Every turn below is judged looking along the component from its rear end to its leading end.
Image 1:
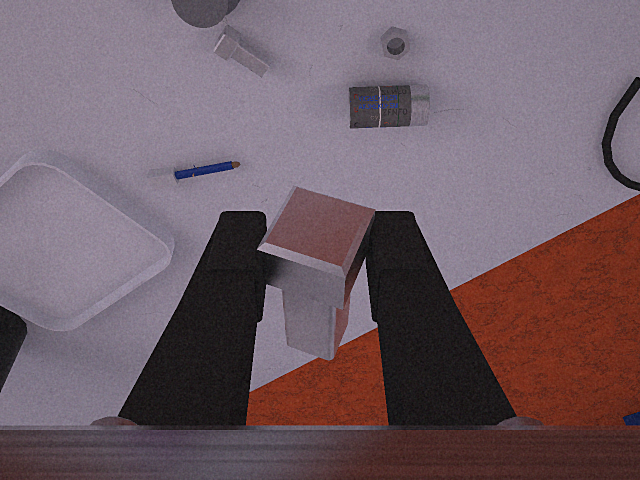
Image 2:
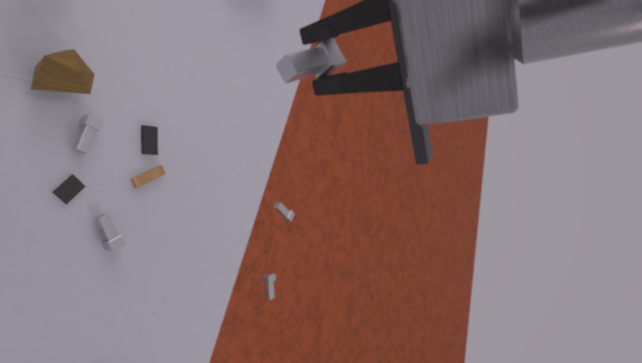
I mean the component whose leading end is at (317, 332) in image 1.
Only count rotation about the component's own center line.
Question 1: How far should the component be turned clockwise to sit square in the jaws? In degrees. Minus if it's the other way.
-21
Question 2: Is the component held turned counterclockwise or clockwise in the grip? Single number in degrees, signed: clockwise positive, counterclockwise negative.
21
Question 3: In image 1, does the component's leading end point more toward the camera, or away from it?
Away
